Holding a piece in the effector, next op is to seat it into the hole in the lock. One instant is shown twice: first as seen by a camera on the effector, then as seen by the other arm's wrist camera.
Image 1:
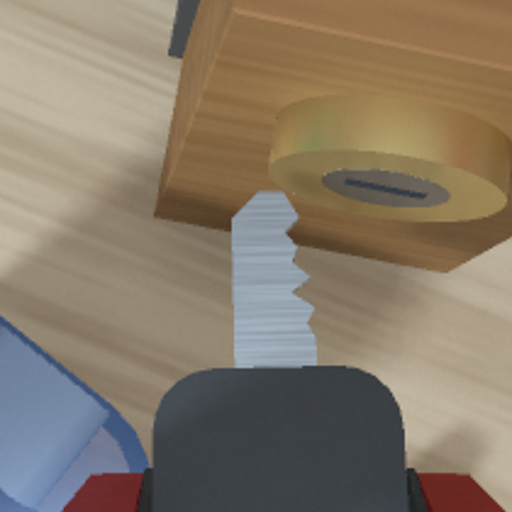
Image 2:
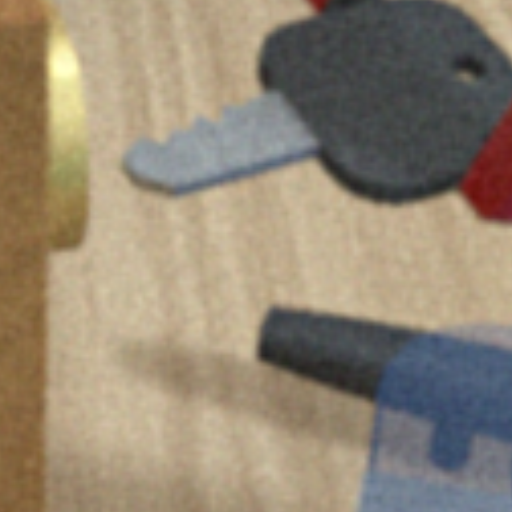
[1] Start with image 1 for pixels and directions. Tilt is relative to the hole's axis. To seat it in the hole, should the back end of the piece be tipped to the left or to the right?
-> left
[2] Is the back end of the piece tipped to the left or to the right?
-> right
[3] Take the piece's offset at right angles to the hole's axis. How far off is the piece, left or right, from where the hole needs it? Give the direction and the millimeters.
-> 13 mm left
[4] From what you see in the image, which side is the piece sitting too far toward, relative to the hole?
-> The left
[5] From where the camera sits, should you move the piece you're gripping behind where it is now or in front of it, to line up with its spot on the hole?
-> Behind
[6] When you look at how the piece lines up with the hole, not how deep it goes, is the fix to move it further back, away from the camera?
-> Yes
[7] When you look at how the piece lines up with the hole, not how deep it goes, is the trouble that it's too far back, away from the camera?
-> No
